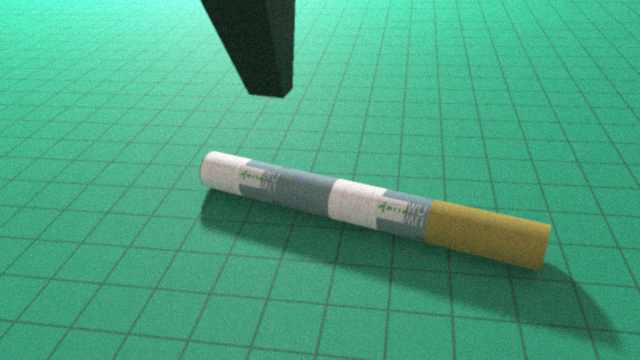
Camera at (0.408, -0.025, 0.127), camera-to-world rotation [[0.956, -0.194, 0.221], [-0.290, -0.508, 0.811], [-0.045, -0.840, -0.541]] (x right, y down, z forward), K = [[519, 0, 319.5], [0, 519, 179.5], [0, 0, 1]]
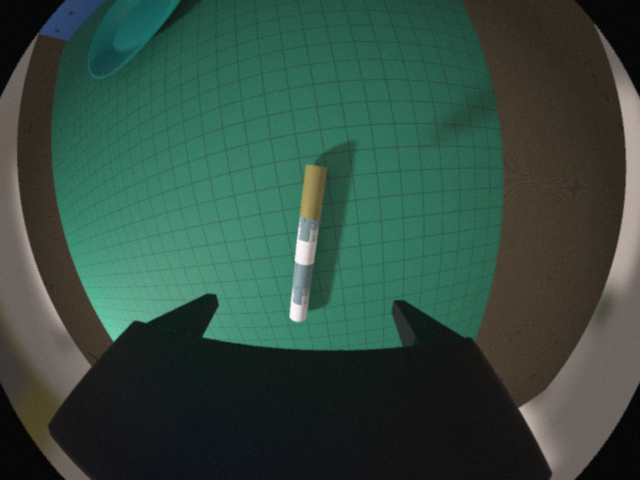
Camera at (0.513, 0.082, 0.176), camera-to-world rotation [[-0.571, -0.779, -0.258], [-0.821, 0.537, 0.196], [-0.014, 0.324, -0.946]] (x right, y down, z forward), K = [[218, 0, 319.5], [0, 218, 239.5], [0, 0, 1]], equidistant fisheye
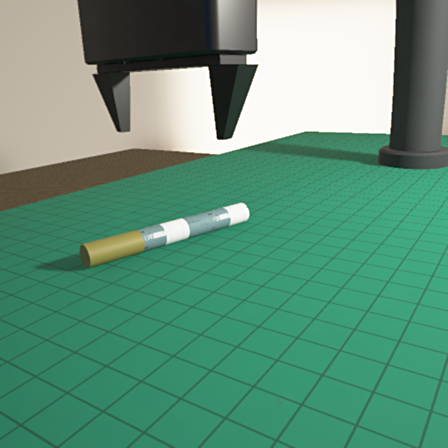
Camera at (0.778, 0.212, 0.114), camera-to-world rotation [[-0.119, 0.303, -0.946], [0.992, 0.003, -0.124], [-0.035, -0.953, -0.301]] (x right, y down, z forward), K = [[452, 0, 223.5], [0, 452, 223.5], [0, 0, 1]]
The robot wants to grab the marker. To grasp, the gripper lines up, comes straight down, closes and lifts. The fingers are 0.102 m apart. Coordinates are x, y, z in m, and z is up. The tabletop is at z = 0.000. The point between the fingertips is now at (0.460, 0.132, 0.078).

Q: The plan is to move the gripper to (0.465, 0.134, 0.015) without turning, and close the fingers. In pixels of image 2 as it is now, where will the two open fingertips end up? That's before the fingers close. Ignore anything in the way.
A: (243, 253) and (366, 256)

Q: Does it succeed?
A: No

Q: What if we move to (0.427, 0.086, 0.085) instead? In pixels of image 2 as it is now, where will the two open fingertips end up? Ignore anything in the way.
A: (311, 312) and (475, 303)

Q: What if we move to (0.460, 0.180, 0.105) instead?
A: (162, 349) and (323, 376)

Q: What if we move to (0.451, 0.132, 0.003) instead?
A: (260, 259) and (374, 262)

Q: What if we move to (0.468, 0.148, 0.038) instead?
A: (219, 271) and (353, 276)

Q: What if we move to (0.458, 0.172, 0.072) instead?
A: (191, 317) and (335, 331)

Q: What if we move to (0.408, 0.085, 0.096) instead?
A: (334, 347) and (488, 329)

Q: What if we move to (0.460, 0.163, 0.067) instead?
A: (199, 307) and (345, 318)
